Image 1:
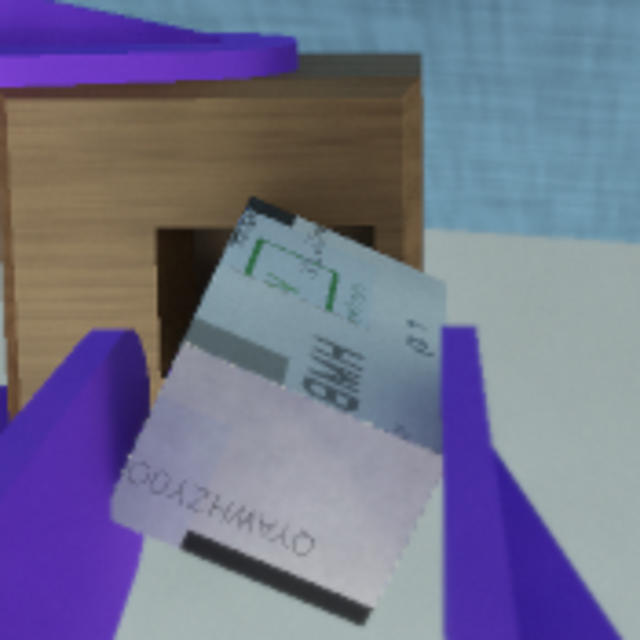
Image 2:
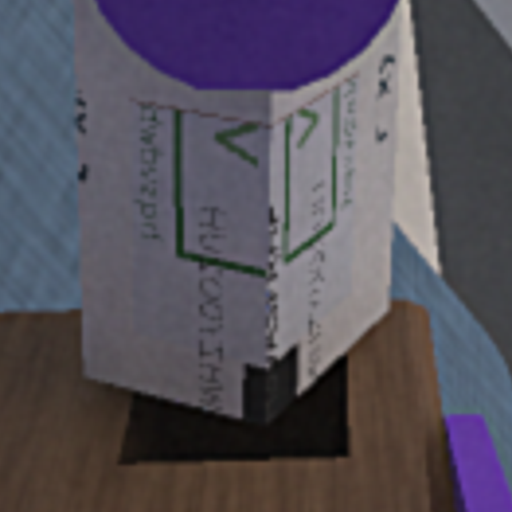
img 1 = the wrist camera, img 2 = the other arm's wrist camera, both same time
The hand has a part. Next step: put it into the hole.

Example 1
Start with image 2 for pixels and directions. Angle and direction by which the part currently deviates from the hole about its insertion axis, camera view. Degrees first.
26° clockwise
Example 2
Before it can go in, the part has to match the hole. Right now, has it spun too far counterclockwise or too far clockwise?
clockwise
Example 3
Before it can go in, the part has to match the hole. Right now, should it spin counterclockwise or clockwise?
counterclockwise
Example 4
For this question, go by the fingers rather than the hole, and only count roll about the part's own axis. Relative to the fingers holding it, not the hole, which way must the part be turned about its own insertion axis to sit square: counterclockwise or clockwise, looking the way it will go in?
Counterclockwise
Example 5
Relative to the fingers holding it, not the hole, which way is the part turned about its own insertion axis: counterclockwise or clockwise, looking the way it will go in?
Clockwise
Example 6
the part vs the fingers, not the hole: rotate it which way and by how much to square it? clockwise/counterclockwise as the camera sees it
counterclockwise, 26°
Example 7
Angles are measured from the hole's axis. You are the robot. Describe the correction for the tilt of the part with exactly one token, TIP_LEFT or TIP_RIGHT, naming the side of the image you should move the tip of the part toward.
TIP_RIGHT
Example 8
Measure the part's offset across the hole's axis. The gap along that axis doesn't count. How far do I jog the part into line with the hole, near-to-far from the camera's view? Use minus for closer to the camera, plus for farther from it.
-5.3 mm
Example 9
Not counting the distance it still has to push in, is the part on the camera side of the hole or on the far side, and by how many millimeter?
On the far side, 5.3 mm.
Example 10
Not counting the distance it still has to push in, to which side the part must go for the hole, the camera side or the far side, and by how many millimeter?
To the camera side, 5.3 mm.
